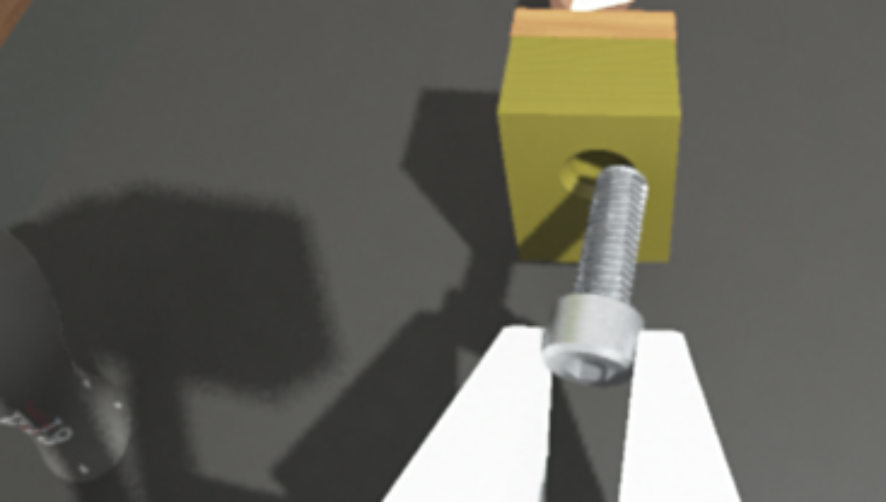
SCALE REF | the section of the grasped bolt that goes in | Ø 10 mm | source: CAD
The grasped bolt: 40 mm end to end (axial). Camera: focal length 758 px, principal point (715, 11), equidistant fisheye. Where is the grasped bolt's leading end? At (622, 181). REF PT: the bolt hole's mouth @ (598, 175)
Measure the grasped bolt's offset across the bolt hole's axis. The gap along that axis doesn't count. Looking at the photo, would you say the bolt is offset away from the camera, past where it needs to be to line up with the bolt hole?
No
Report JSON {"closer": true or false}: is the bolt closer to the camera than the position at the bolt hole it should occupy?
{"closer": true}
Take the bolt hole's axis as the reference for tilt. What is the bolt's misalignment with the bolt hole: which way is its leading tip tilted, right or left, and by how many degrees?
Right, 8 degrees
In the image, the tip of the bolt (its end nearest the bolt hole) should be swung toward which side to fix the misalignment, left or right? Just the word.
left
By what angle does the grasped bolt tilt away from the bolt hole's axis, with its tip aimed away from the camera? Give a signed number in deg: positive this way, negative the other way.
-3
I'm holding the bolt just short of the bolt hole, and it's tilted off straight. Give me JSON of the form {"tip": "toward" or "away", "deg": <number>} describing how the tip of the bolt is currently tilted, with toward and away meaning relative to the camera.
{"tip": "toward", "deg": 3}
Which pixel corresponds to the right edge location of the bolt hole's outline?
(626, 176)
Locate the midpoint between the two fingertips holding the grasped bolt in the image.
(594, 337)
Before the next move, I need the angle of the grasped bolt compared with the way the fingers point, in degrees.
4
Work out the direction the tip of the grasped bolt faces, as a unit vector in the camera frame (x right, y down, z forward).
[0.06, -0.62, 0.78]
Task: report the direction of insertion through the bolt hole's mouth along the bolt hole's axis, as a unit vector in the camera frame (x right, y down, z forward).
[-0.09, -0.59, 0.81]
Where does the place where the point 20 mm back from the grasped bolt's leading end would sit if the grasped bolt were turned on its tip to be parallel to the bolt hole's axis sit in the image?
(623, 267)
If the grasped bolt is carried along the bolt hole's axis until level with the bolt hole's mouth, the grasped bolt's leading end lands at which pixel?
(622, 168)
